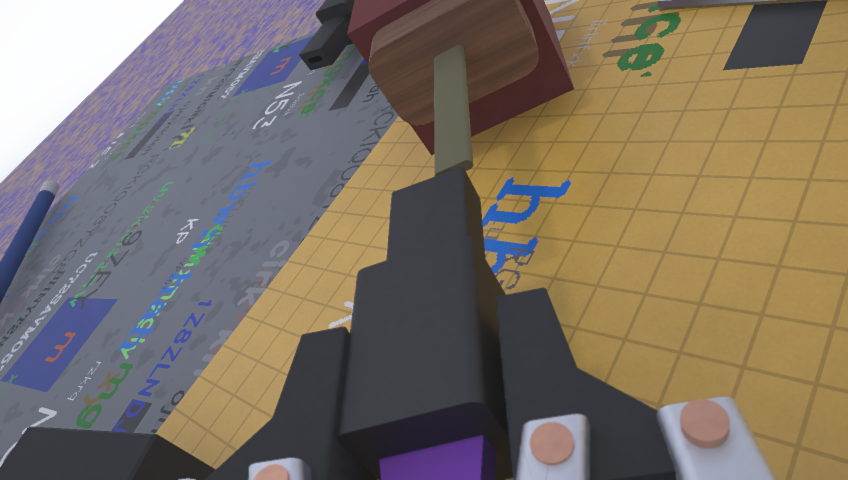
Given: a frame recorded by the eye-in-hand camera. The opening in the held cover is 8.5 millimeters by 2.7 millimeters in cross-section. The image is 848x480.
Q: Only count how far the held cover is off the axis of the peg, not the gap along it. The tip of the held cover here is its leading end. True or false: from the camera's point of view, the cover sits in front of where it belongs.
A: False
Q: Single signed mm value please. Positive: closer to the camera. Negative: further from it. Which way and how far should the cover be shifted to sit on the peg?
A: 2.3
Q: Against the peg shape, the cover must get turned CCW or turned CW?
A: CCW
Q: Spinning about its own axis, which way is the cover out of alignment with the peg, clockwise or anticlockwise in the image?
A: It's out clockwise.
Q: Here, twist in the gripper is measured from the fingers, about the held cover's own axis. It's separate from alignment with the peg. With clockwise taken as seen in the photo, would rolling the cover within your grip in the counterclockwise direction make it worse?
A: Yes
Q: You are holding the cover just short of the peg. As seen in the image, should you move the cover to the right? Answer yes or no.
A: Yes
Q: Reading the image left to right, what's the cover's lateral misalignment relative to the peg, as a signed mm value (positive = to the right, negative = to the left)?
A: -3.5 mm
